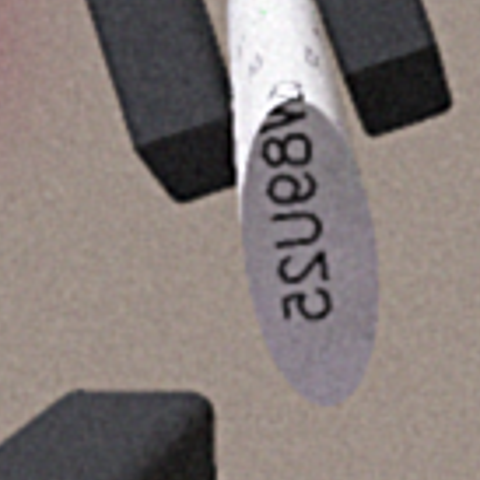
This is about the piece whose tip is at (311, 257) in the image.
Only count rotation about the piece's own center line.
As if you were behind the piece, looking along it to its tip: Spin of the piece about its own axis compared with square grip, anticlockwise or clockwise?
anticlockwise
